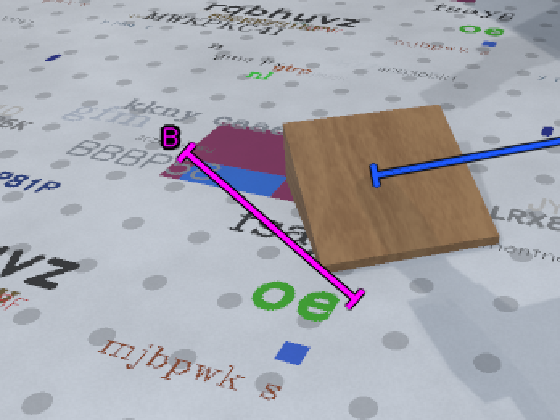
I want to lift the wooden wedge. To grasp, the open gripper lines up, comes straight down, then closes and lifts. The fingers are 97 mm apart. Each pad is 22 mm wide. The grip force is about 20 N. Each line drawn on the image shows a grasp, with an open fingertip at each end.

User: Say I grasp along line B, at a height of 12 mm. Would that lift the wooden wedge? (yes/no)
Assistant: no
